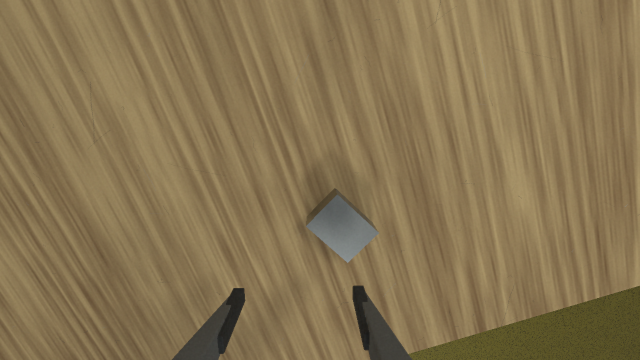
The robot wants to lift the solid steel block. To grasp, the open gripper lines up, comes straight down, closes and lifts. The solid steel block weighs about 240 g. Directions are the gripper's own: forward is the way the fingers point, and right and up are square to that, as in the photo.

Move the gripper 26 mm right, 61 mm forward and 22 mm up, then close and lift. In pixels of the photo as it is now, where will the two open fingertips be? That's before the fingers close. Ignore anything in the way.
(296, 218) and (373, 216)

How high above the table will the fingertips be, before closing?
7 mm

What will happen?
It's held firmly, and lifts cleanly.
